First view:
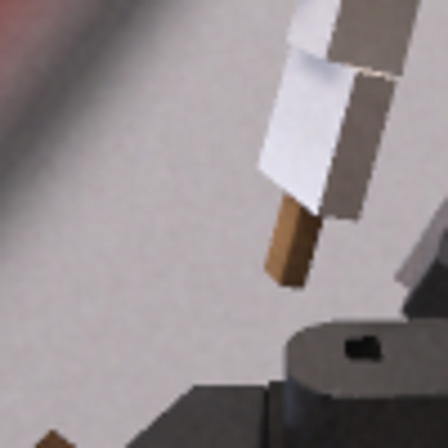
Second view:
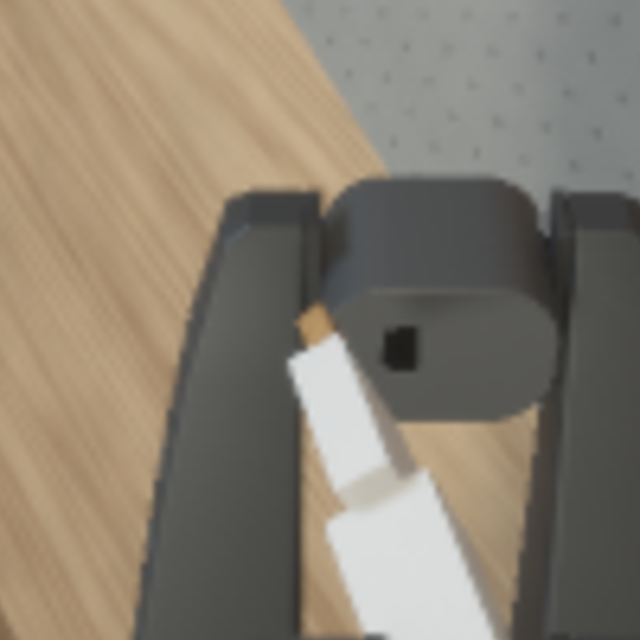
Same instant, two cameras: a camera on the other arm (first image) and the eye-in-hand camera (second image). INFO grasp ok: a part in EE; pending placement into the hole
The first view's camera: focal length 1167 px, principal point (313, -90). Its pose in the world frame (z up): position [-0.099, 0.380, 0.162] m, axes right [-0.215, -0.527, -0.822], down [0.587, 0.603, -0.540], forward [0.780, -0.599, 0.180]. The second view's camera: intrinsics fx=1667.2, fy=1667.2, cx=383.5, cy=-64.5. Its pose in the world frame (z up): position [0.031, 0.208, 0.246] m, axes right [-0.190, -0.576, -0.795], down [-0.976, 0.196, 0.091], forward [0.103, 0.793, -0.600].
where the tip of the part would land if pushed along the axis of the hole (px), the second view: (320, 292)
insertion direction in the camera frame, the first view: [0.00, 1.00, 0.02]
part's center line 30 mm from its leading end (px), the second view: (427, 606)
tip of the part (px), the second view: (319, 327)

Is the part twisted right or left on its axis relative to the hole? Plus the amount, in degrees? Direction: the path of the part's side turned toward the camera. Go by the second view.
Hard to tell from this view: probably between 30° left and 6° right. A closer look or another angle would help.
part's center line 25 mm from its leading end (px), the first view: (349, 35)
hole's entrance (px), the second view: (400, 349)
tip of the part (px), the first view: (282, 278)
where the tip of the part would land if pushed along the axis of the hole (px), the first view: (282, 322)

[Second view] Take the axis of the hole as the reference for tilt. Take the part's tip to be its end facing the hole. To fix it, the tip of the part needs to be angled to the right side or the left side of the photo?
It needs to be angled to the right side.
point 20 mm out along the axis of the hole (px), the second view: (408, 527)
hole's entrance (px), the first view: (362, 348)

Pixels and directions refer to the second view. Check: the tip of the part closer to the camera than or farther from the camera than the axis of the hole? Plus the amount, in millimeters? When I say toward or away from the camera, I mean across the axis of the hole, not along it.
closer, 7.3 mm
